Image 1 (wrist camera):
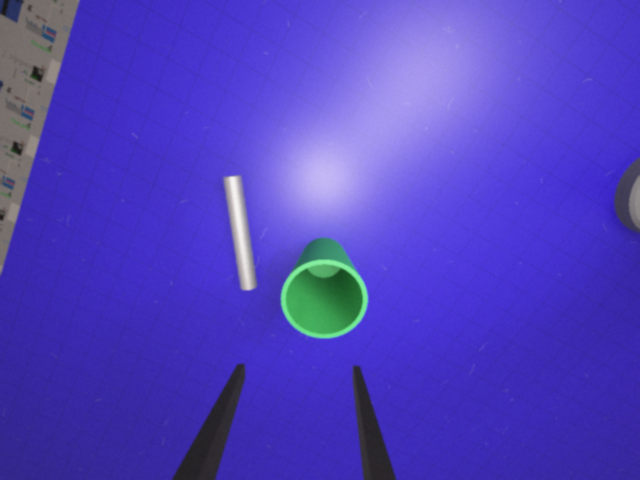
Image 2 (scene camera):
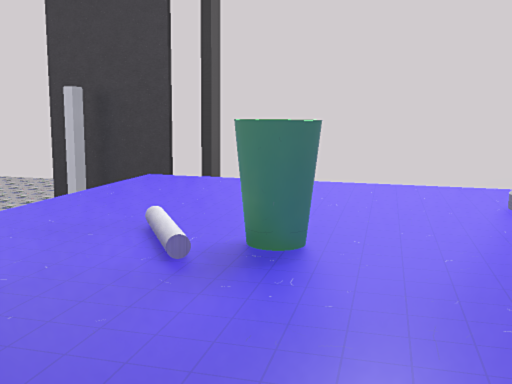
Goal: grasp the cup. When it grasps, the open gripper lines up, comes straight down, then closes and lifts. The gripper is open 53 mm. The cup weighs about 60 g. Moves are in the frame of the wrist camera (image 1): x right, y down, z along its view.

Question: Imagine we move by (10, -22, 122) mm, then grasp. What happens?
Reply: A finger hits the cup on the way in.

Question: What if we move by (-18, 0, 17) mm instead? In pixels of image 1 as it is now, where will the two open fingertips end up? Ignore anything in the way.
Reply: (220, 356) and (317, 358)

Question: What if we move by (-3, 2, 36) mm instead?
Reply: (254, 349) and (342, 351)
